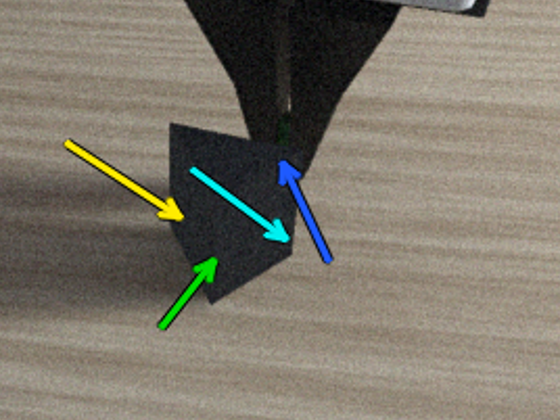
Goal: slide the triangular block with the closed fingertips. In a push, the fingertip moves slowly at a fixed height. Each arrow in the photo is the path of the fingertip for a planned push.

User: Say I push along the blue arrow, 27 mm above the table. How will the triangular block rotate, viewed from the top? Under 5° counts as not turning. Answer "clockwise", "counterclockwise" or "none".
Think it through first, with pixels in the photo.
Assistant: The push goes from (328, 259) to (282, 163).
In the photo, it goes mostly up.
The center of mass is at (225, 209). Projected to the push's height, it's at (227, 181).
The push's line passes right of the center of mass.
Pushing up, right of the center of mass, turns it counterclockwise.
Answer: counterclockwise
